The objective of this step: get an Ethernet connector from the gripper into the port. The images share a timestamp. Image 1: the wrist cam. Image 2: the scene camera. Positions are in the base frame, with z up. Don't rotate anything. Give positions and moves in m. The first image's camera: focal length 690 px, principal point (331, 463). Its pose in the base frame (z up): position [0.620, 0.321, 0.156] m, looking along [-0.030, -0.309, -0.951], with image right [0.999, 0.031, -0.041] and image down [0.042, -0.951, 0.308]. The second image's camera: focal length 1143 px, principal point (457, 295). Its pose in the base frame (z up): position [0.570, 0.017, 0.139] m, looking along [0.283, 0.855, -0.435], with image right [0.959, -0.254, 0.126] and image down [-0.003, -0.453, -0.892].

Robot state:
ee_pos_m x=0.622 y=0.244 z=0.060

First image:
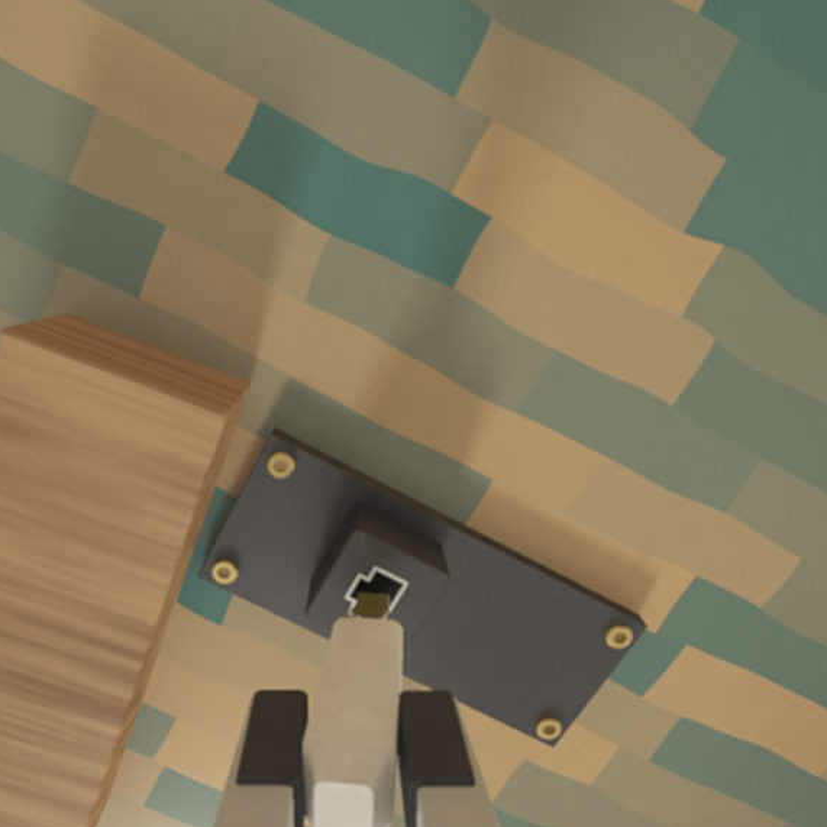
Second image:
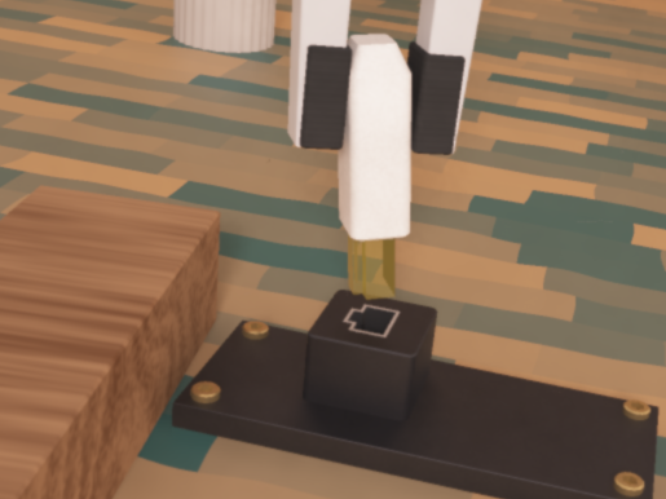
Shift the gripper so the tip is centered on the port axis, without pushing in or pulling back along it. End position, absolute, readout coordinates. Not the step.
x=0.623 y=0.244 z=0.060
